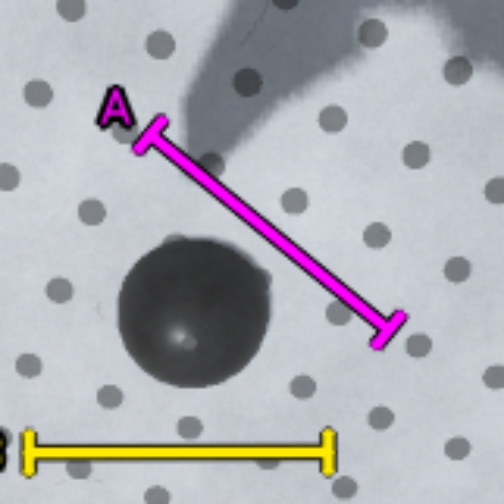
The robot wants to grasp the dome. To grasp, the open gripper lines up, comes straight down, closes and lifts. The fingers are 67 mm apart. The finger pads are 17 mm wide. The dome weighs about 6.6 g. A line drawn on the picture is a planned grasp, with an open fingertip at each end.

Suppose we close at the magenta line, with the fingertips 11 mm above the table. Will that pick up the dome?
No.
